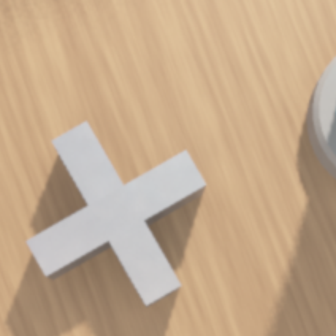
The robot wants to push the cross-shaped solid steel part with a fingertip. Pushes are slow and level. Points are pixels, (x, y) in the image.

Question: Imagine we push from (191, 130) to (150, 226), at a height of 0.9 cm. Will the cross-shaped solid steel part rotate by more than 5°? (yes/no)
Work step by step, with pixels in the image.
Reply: In the image, it goes mostly down.
The center of mass is at (117, 217).
The push's line passes right of the center of mass.
Pushing down, right of the center of mass, turns it clockwise.
Answer: yes
